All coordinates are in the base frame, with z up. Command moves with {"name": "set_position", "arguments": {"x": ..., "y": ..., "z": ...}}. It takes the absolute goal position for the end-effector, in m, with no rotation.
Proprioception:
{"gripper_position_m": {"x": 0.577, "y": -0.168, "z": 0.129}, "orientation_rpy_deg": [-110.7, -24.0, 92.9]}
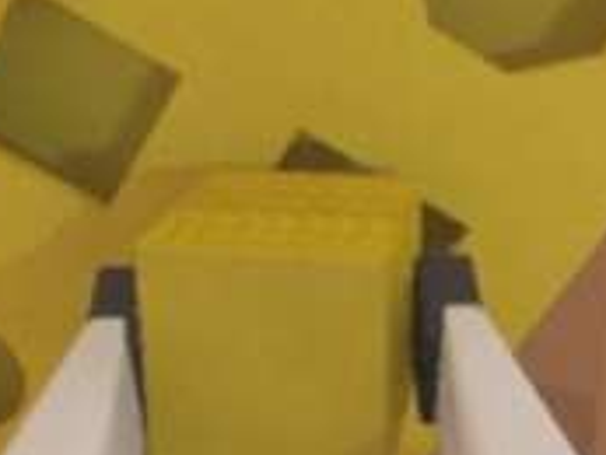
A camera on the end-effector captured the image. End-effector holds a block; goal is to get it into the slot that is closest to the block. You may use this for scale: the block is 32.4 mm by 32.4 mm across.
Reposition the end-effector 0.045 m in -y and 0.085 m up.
{"name": "set_position", "arguments": {"x": 0.577, "y": -0.213, "z": 0.214}}

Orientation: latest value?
[-110.7, -24.0, 92.9]
